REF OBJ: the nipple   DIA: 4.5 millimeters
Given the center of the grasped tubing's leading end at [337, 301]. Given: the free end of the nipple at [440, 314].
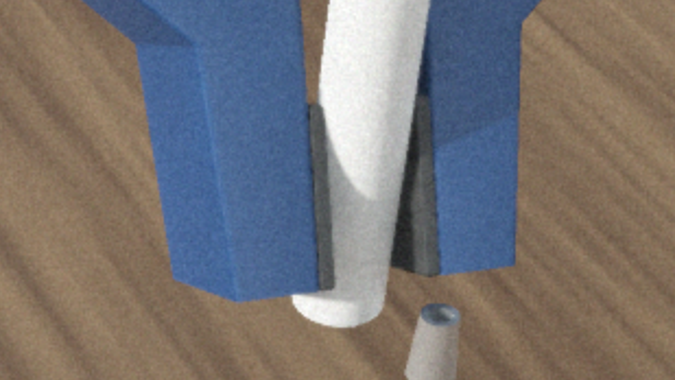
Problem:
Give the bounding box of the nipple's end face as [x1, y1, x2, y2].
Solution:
[420, 303, 460, 326]
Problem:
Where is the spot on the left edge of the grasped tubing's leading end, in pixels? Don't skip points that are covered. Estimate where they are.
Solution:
[292, 295]
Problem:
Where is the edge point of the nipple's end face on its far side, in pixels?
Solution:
[441, 303]
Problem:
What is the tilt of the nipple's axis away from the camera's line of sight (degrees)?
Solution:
54°
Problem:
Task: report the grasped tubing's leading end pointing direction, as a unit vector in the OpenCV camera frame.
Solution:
[-0.21, 0.86, 0.47]
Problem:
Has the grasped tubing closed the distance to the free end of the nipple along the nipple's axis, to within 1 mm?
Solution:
Yes
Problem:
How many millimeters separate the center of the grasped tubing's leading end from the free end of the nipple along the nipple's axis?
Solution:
0.3 mm
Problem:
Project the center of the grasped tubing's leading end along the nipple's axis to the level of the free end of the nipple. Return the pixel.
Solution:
[337, 303]
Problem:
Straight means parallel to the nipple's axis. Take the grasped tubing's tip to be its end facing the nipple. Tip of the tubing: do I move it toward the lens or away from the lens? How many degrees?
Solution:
Toward the lens, 2°
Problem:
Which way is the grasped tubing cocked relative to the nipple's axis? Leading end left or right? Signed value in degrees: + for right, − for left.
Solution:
0
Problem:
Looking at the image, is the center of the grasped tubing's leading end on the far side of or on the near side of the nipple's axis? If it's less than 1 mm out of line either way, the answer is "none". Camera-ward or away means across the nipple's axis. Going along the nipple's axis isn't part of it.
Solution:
none
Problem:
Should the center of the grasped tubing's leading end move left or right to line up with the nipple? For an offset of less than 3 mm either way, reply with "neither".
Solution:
Right
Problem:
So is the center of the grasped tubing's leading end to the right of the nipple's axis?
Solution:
No
